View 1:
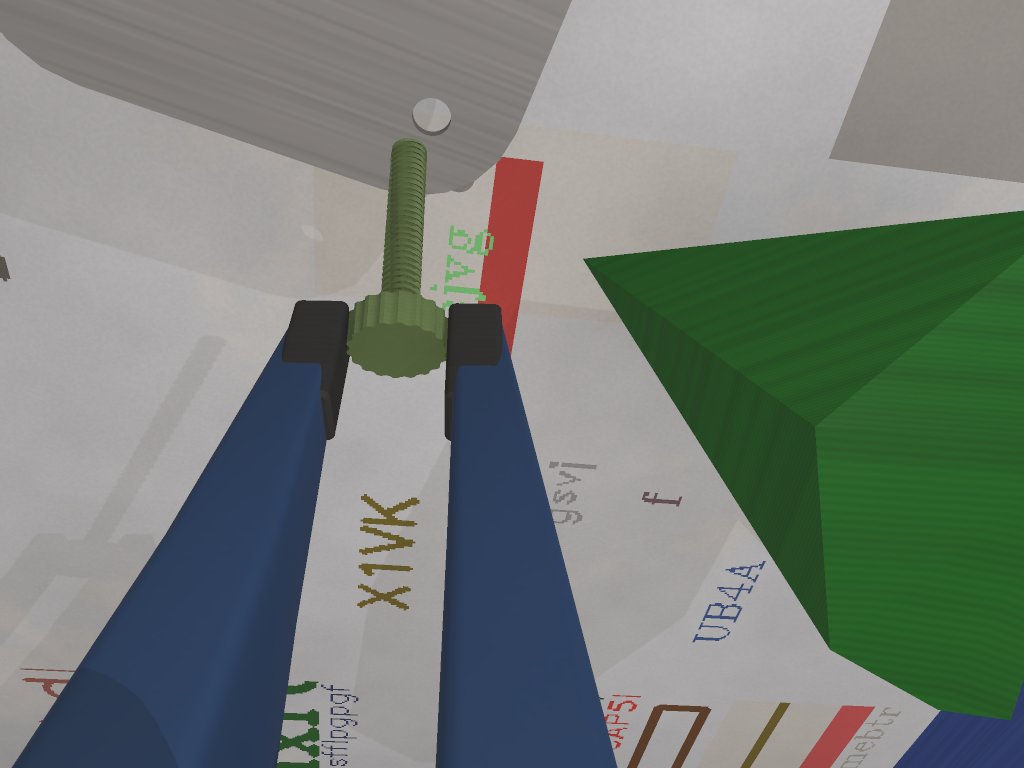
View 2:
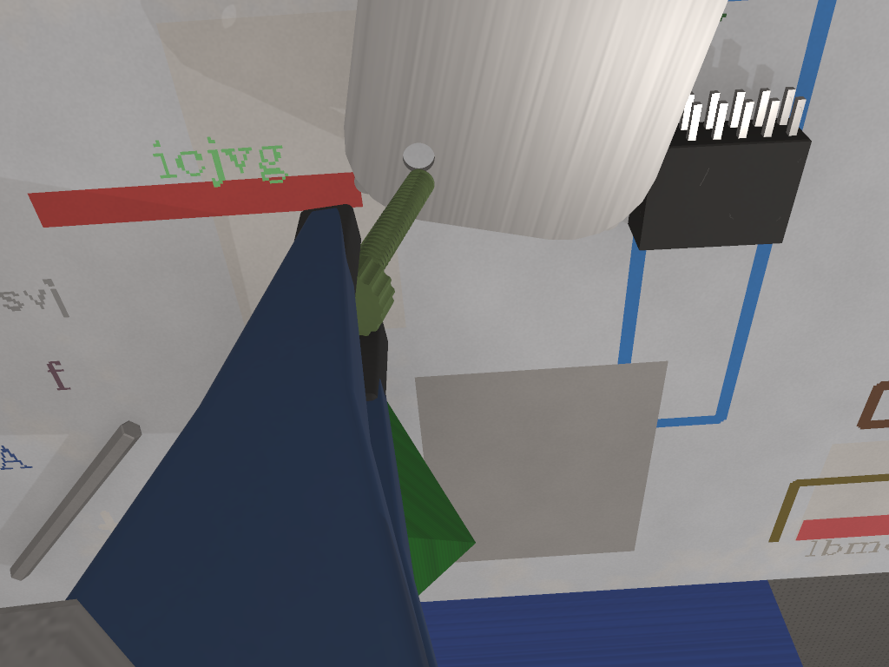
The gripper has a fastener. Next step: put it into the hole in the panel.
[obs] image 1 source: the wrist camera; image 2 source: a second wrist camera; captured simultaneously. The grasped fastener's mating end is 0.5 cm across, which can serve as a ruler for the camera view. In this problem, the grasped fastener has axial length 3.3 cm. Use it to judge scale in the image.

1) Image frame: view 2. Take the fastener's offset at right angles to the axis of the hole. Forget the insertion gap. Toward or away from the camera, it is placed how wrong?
Too much toward the camera
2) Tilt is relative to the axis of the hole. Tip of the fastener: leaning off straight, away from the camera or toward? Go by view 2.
Toward
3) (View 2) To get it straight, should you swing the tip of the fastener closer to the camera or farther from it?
farther
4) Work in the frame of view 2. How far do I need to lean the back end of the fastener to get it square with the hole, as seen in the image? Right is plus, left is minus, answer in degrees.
19°
